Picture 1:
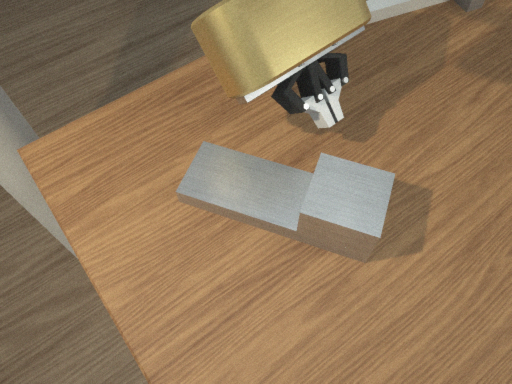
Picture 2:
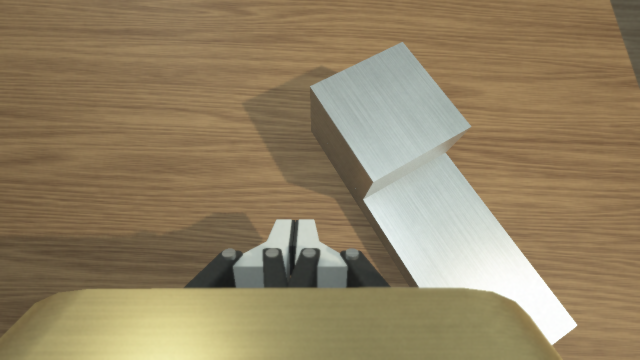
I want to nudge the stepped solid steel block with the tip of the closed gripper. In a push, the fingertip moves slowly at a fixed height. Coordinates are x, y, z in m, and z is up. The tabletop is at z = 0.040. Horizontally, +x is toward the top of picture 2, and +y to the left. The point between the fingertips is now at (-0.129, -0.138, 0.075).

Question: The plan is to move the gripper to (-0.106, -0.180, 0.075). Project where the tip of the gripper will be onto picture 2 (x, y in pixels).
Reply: (387, 185)

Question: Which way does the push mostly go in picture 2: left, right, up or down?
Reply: right

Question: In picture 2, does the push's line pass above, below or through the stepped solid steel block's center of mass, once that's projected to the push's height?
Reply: Through it

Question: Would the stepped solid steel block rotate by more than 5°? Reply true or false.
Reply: false

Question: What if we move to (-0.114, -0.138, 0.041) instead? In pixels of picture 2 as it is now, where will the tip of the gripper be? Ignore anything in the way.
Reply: (300, 216)

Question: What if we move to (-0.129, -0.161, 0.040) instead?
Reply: (340, 244)

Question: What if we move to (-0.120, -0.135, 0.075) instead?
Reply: (289, 214)
